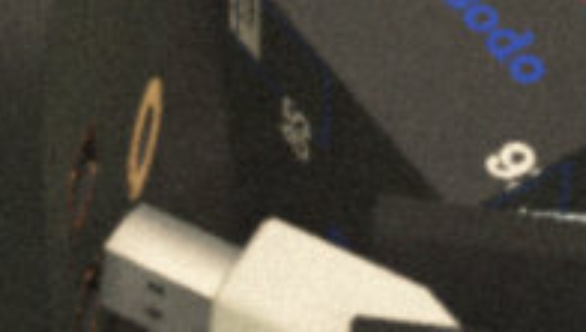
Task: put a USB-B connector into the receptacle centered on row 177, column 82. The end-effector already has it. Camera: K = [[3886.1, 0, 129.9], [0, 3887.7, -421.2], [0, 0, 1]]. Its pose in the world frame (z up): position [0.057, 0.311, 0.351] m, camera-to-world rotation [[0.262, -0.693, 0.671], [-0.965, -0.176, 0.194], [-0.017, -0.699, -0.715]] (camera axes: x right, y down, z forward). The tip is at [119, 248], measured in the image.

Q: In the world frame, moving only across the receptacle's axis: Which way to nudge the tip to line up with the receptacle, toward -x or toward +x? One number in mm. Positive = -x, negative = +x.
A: -1.6

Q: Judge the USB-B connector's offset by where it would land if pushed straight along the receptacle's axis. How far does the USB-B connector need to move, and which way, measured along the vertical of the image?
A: 5.5 mm toward the top

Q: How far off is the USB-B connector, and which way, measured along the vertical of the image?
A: 5.5 mm toward the bottom

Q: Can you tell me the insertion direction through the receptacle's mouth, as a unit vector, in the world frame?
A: [0.00, 1.00, 0.00]

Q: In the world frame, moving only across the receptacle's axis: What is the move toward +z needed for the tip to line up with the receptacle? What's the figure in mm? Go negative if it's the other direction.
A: +7.6

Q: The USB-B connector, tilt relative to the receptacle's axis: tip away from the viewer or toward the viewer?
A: away

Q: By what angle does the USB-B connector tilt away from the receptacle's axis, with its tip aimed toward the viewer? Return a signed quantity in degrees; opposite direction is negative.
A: -7

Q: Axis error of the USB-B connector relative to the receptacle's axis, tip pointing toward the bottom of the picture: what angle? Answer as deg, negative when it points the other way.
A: -12

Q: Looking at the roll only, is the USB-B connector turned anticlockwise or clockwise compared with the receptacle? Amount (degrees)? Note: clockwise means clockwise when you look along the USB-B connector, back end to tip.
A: clockwise, 7°

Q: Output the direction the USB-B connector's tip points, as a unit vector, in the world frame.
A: [0.25, 0.97, 0.02]

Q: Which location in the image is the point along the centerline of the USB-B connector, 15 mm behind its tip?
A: [264, 317]

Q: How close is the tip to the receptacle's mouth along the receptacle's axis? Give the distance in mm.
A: 3.7 mm

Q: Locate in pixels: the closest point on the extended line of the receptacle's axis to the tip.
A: [122, 185]

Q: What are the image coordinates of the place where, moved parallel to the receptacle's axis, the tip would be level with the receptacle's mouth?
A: [80, 239]
